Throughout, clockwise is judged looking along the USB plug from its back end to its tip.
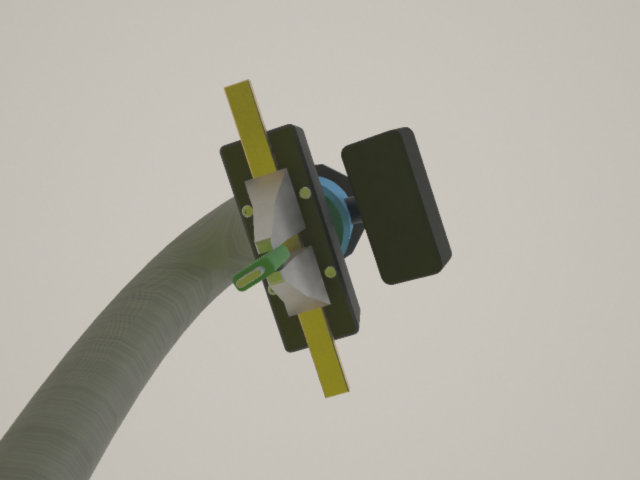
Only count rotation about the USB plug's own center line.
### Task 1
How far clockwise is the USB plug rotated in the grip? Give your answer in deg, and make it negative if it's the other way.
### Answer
15

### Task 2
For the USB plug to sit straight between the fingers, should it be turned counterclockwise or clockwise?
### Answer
counterclockwise
